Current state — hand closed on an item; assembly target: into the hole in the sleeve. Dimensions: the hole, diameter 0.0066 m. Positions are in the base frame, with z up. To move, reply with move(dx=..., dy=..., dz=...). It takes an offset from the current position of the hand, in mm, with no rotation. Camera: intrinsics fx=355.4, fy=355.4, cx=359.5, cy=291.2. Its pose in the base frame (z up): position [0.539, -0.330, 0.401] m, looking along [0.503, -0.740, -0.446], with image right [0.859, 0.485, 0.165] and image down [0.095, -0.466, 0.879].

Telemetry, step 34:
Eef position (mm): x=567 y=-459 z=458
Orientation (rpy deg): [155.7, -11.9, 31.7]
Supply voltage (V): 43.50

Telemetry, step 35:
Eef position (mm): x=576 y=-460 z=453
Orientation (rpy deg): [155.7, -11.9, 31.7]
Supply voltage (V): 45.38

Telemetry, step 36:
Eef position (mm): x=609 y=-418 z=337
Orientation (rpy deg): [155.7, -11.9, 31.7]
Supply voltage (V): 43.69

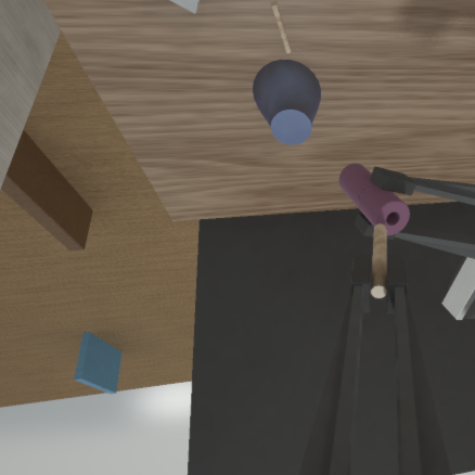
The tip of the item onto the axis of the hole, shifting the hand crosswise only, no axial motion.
move(dx=5, dy=5, dz=-2)
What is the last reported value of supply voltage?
43.69 V
